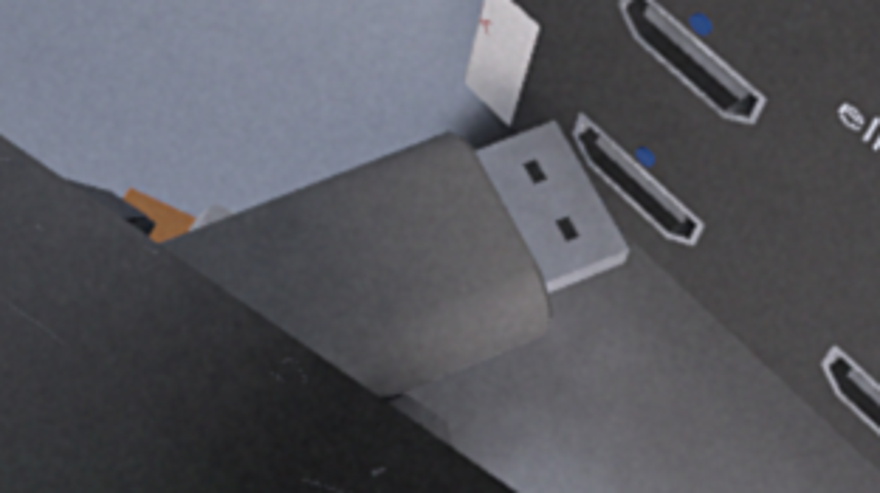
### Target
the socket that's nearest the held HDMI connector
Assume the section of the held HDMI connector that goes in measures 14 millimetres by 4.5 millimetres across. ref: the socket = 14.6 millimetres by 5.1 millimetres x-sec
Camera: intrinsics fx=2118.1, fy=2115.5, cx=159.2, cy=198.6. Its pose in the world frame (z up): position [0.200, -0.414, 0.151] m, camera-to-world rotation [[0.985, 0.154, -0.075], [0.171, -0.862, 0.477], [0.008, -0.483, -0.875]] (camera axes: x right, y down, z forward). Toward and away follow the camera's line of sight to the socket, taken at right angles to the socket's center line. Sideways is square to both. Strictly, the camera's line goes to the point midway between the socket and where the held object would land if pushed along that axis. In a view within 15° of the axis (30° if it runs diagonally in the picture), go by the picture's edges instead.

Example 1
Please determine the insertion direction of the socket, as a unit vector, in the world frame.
[0.64, 0.77, 0.00]
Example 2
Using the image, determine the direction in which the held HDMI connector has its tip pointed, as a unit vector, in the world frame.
[0.84, 0.54, 0.04]
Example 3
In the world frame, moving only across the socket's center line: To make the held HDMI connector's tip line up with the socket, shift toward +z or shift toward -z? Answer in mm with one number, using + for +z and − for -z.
-7
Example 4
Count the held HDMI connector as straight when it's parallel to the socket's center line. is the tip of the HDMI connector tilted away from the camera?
no
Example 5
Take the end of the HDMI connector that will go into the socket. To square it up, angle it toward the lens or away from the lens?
Away from the lens
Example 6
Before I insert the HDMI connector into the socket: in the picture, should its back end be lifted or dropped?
Dropped
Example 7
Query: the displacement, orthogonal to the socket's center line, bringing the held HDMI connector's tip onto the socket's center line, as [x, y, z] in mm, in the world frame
[0.0, 0.0, -7.2]
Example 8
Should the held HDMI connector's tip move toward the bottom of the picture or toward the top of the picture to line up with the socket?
Down
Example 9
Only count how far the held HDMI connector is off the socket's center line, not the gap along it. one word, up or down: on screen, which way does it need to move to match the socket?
down
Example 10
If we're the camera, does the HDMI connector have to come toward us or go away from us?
away from us
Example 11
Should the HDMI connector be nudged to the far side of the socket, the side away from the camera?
Yes
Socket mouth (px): (634, 184)
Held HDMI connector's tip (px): (589, 194)
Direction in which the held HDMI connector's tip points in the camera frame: [0.92, -0.35, 0.16]
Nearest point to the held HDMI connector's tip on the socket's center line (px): (575, 231)
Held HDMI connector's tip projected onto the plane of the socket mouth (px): (651, 145)
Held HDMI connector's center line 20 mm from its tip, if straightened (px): (428, 323)
